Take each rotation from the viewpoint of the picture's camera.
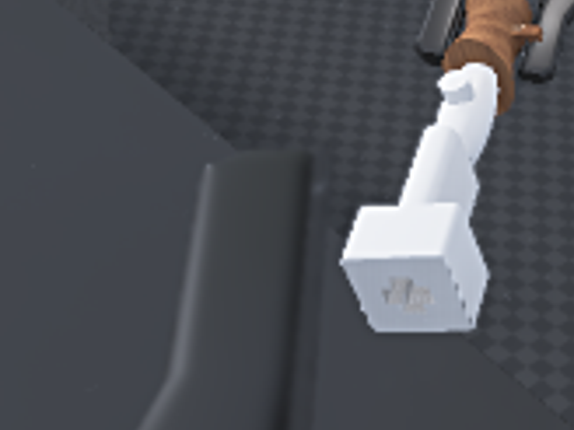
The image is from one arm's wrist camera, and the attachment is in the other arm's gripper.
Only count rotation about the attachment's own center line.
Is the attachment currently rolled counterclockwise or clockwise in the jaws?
counterclockwise
